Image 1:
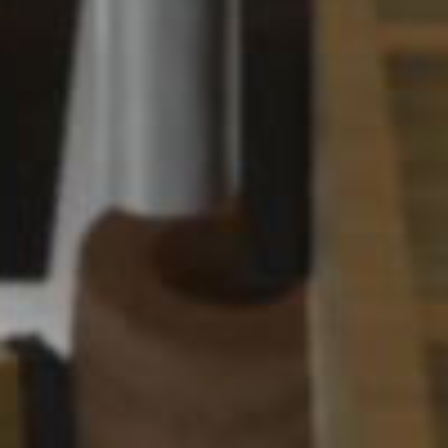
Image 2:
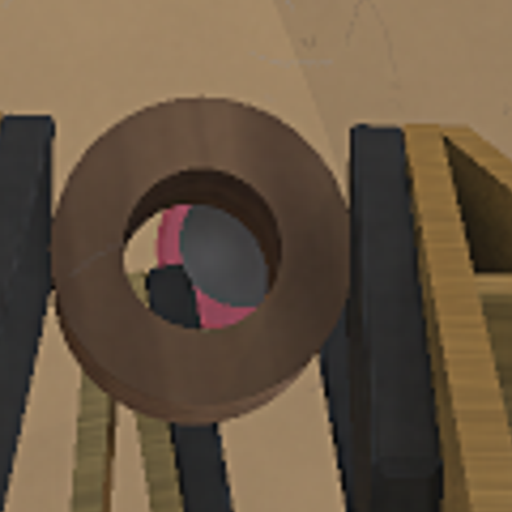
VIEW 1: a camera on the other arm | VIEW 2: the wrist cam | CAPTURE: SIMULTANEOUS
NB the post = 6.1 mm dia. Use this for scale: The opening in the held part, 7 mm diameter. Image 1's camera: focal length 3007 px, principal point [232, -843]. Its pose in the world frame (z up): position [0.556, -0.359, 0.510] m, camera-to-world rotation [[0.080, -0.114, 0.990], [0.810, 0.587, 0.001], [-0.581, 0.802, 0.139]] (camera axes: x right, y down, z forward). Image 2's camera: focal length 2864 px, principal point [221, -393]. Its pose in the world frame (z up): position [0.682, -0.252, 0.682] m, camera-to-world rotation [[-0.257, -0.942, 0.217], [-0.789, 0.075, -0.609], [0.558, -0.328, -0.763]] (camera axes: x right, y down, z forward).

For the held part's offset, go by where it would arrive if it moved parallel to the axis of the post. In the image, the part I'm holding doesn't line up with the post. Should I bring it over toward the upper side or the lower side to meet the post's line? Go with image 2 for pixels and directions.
upper
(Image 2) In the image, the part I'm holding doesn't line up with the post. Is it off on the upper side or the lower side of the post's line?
lower
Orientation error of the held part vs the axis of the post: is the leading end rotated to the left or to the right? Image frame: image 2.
left
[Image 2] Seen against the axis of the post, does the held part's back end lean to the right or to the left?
right
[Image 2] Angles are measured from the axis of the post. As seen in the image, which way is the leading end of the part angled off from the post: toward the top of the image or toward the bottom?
bottom
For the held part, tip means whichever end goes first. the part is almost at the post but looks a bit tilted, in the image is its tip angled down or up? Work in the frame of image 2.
its tip is angled down.
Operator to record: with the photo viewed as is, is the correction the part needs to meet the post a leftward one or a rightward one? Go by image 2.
Rightward
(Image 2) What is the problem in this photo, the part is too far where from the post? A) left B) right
A
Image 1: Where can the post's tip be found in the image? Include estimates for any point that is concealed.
[168, 184]
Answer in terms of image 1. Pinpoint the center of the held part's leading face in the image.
[226, 260]
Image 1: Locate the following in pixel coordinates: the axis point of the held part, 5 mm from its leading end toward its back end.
[217, 359]
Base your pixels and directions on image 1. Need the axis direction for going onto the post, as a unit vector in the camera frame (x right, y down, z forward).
[0.00, -0.99, -0.11]
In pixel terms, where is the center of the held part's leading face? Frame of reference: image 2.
[193, 278]
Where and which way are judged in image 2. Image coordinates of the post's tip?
[242, 242]
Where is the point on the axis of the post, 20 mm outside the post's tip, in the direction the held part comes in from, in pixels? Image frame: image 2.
[242, 239]
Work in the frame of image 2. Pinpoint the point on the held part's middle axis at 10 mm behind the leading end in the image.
[202, 248]
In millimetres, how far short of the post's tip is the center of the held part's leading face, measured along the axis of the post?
2.9 mm
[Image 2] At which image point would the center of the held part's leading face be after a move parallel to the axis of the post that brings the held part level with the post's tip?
[194, 278]
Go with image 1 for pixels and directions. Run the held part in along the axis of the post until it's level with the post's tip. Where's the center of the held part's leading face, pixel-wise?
[226, 197]
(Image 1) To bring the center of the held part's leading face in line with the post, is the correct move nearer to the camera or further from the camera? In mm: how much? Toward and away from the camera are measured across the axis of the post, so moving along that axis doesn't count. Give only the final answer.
1.3 mm further
